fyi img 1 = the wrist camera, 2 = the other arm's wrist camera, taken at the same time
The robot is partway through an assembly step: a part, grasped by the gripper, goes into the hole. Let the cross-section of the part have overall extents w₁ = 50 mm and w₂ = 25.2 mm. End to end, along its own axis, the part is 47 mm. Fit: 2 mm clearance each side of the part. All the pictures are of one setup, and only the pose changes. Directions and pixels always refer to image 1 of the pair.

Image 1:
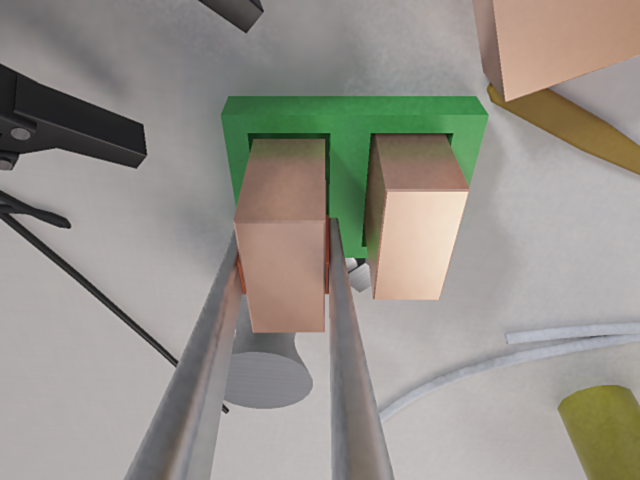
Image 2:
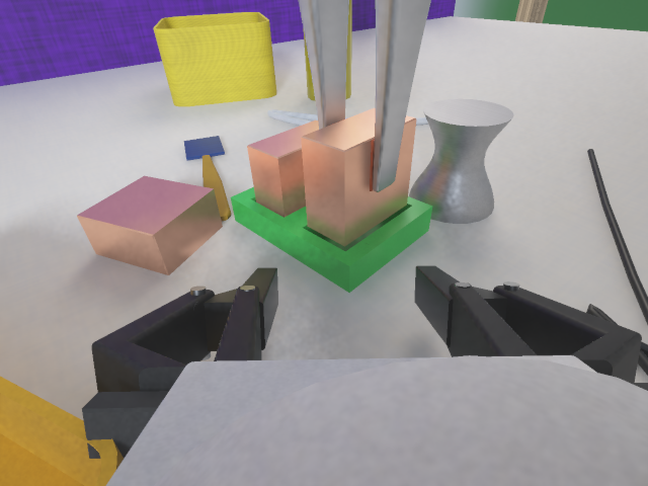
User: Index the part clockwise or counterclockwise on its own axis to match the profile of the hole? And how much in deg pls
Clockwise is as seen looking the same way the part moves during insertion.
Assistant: 0 degrees
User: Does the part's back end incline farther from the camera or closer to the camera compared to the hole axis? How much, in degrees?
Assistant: 0 degrees
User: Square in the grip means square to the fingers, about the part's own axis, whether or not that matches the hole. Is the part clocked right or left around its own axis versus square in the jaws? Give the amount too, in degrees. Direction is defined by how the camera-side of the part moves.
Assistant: 0 degrees
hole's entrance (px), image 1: (292, 196)
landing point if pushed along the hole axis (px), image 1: (292, 195)

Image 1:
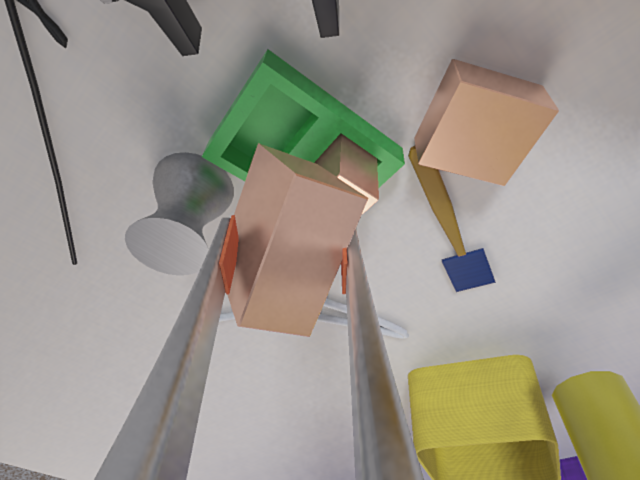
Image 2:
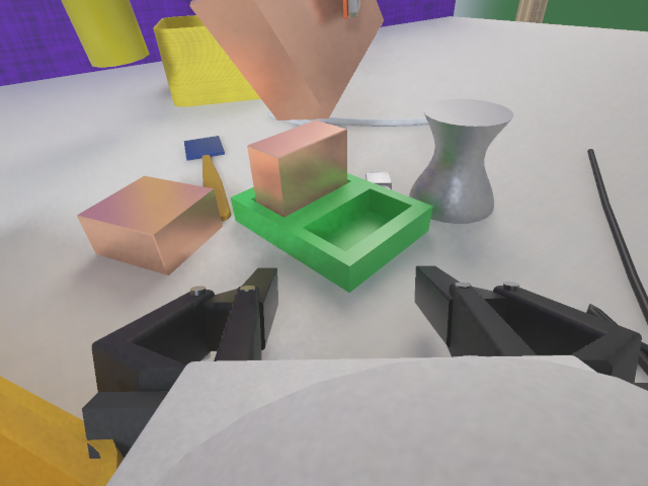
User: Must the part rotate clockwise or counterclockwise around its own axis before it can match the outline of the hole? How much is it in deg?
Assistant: clockwise, 10 degrees
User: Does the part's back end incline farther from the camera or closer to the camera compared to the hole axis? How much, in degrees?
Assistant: closer, 28 degrees
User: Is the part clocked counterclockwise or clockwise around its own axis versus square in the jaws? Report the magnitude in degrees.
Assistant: clockwise, 23 degrees
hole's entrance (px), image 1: (267, 138)
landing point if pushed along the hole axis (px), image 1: (287, 119)

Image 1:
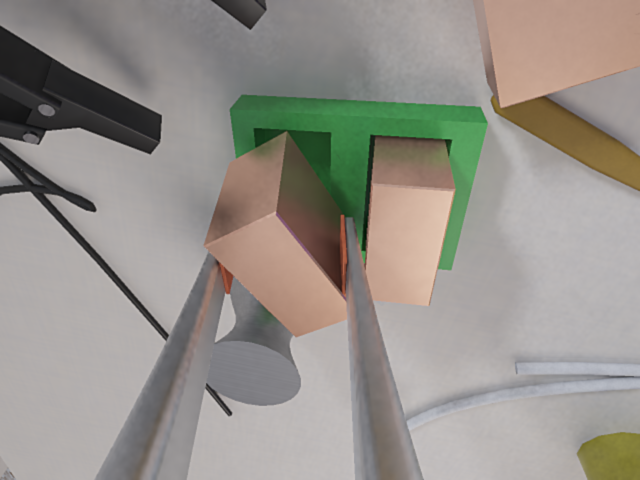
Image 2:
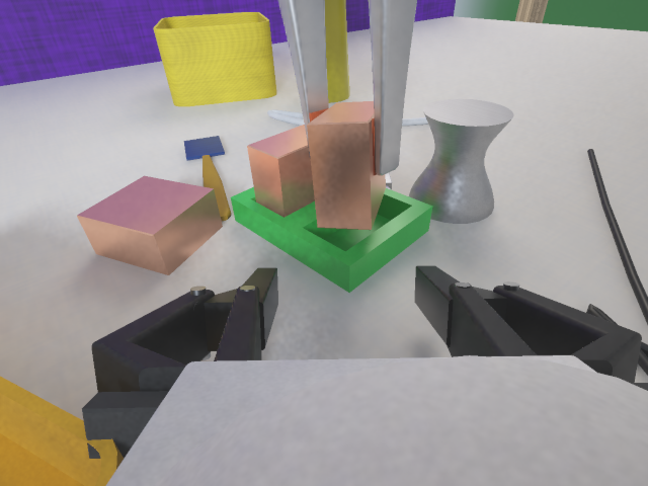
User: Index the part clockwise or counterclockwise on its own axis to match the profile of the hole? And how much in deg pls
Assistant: clockwise, 30 degrees
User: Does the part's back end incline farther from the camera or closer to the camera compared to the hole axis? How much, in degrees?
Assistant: farther, 1 degree
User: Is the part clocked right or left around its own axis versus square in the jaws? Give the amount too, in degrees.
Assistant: left, 30 degrees
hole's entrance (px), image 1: (294, 193)
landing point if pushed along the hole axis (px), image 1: (297, 188)

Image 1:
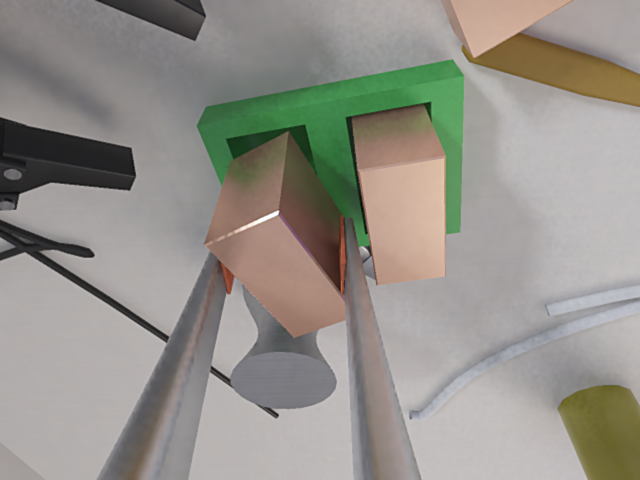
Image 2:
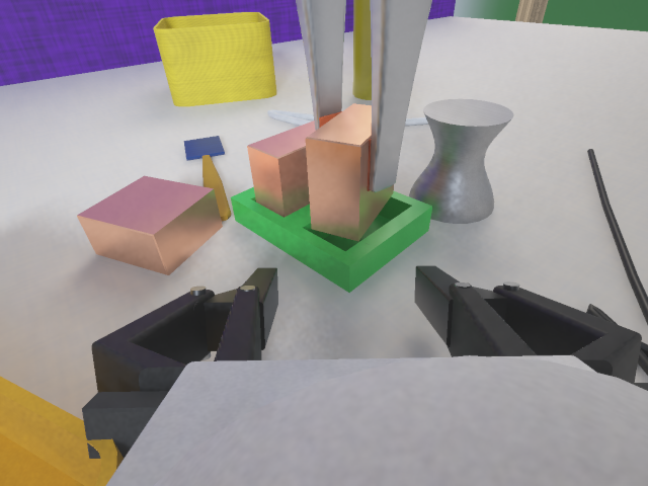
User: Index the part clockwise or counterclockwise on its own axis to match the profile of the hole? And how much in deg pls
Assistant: clockwise, 17 degrees
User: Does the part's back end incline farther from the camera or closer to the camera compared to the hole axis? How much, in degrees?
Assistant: 0 degrees
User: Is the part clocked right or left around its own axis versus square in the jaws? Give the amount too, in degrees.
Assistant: left, 28 degrees
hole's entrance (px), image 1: (283, 193)
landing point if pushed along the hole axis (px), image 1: (294, 194)

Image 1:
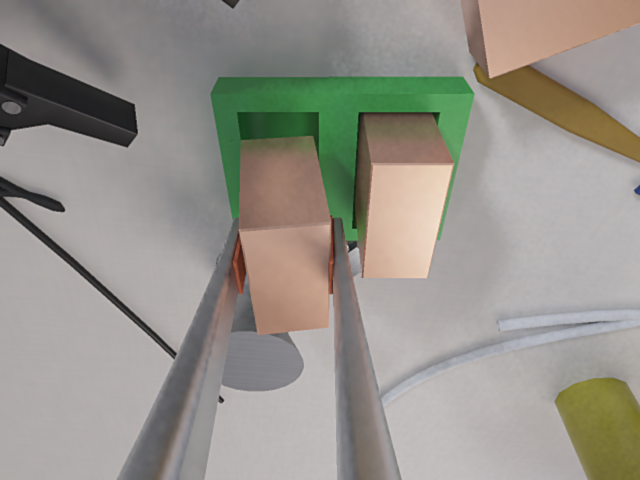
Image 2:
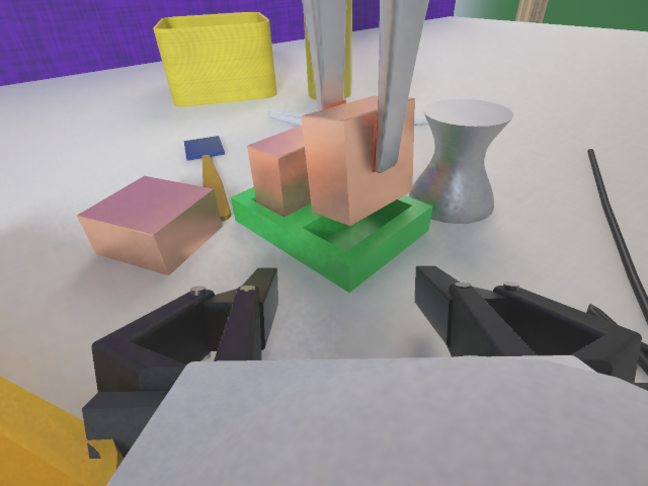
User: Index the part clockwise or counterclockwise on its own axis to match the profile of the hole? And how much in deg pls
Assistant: 0 degrees
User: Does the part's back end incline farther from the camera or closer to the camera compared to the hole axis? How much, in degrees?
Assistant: farther, 2 degrees
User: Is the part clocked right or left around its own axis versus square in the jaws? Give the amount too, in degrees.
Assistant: 0 degrees
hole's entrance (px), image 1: (282, 176)
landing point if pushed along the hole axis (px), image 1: (282, 184)
